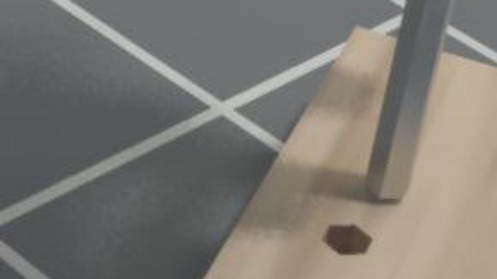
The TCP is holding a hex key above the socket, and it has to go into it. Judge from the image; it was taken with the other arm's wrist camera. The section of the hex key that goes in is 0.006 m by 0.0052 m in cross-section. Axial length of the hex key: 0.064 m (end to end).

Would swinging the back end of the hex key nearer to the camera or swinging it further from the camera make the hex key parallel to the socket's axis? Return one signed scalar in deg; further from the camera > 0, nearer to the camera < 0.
-6
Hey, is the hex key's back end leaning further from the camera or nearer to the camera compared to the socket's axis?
Further
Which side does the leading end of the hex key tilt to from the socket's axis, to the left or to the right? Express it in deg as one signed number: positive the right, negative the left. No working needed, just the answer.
-1
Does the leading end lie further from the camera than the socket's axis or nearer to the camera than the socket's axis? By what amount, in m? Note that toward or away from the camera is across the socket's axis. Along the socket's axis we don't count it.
Further, 0.011 m
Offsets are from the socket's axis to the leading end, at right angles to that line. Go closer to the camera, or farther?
Closer.
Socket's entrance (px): (347, 239)
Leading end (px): (385, 189)
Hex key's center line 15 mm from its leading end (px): (410, 86)
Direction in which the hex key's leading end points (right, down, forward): [-0.18, 0.90, 0.41]
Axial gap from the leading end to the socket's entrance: 0.000 m
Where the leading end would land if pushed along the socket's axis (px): (385, 192)
